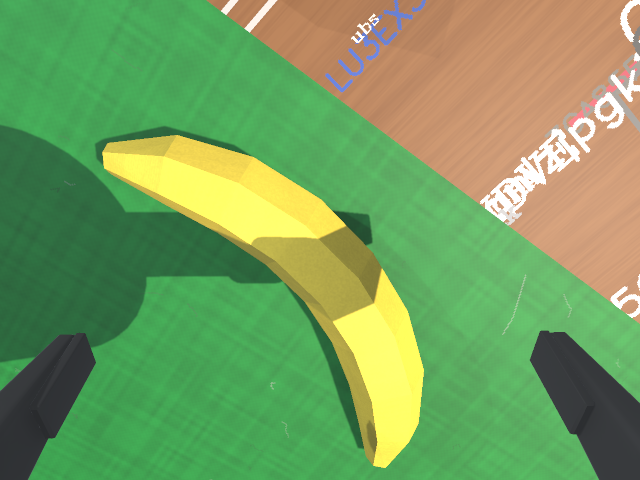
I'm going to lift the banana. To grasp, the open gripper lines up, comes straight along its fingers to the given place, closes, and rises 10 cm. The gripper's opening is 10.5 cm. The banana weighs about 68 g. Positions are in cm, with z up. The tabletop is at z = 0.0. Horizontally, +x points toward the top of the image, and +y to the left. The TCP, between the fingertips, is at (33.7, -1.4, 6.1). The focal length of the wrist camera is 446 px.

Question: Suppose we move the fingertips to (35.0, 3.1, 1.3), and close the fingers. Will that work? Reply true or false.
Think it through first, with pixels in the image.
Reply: Open fingertips: (19, 237) and (337, 236)
Their height above the table: 1.3 cm
Way in: a finger hits the banana at (344, 271).
Answer: false

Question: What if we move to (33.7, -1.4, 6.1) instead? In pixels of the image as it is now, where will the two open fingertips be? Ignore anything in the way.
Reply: (91, 344) and (534, 342)

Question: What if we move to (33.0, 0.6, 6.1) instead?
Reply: (12, 371) and (448, 368)
